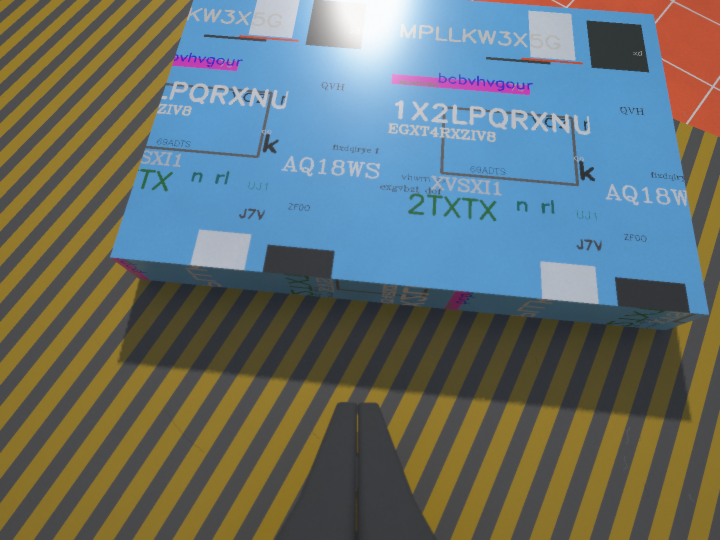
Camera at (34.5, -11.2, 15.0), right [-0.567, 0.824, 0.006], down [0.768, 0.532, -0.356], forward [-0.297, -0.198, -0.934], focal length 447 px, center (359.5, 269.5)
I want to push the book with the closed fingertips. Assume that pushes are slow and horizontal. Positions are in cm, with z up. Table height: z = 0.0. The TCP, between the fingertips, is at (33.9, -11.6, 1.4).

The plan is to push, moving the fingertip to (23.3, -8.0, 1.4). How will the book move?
It slides, and turns counterclockwise by about 20° (seen from above).
